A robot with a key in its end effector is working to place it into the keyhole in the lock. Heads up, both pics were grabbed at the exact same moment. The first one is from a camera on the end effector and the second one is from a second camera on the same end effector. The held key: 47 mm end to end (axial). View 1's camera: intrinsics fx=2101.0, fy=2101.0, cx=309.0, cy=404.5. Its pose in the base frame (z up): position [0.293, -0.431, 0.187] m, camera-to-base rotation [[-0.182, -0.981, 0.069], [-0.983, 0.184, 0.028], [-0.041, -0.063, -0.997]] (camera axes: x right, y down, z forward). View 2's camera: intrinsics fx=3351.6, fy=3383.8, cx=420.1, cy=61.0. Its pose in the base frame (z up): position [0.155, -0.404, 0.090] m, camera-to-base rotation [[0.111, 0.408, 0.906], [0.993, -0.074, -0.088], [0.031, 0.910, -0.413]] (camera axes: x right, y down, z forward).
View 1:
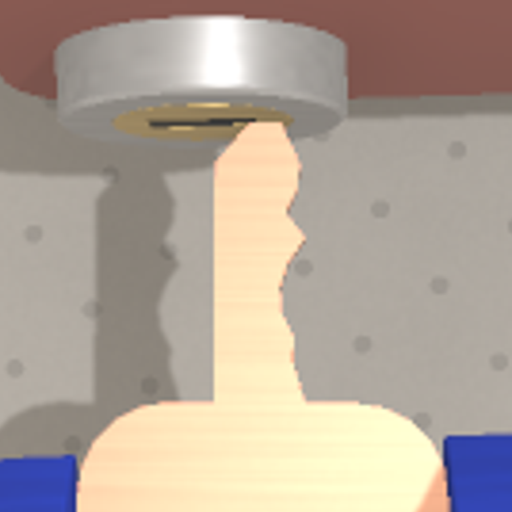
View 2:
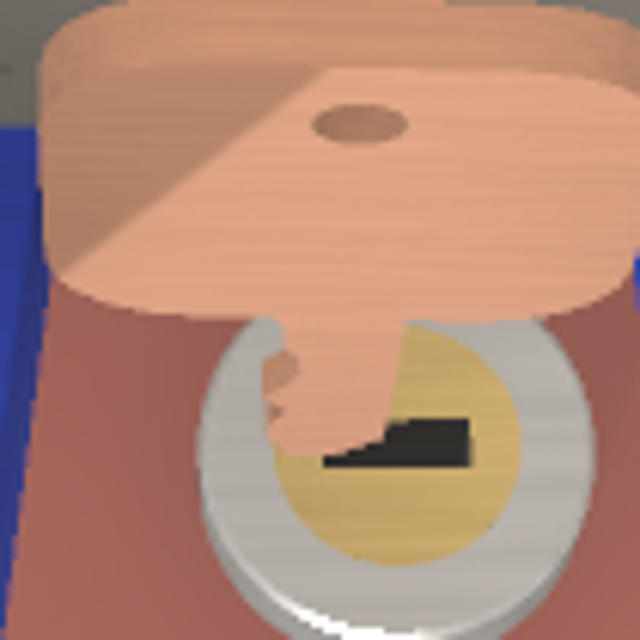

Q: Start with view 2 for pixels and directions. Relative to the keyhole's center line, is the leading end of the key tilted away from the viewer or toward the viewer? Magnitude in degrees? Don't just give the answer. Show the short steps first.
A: Leading end at (310, 437)
30 mm back along its center line: (343, 208)
If it were straight, that would be at (323, 227)
The difference has a component of 21.2 px away from the viewer
At about 20.73 px/mm, that's 21.2 / 20.73 = 1.0 mm
Its rear end leans asin(1.0 / 30) = 2° that way, so its leading end points toward the viewer
Answer: Toward, 2°
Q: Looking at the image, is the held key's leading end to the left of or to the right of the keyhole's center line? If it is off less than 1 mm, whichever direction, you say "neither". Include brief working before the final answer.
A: Leading end at (310, 437), keyhole at (397, 443)
Gap along the axis ≈ 0.2 mm
Pushed straight in, it lands at (310, 438)
Its miss has a component of 86.7 px to the left
Scale that way ≈ 18.73 px/mm
Offset = 86.7 / 18.73 = 4.6 mm
Answer: Left
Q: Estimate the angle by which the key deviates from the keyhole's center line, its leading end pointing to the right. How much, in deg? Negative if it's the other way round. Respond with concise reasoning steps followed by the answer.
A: Leading end at (310, 437)
30 mm back along its center line: (343, 208)
If it were straight, that would be at (323, 227)
The difference has a component of 17.4 px to the right
At about 22.1 px/mm, that's 17.4 / 22.1 = 0.8 mm
Its rear end leans asin(0.8 / 30) = 2° that way, so its leading end points to the left
Answer: -2
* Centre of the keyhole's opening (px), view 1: (202, 122)
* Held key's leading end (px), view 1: (266, 124)
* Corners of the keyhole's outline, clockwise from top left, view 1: (147, 120), (255, 117), (257, 124), (151, 127)
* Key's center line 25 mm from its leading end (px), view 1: (263, 464)
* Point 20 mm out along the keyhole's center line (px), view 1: (208, 394)
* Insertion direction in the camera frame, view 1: [-0.02, -1.00, 0.06]
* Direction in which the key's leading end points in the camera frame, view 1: [0.01, -1.00, 0.03]
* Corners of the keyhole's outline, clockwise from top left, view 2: (323, 421), (470, 419), (472, 466), (324, 469)
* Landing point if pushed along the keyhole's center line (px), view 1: (265, 121)
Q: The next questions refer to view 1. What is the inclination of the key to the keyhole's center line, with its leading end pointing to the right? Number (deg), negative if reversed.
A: 2
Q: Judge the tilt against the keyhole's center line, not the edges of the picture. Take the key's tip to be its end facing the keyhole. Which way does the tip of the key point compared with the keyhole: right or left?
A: Right
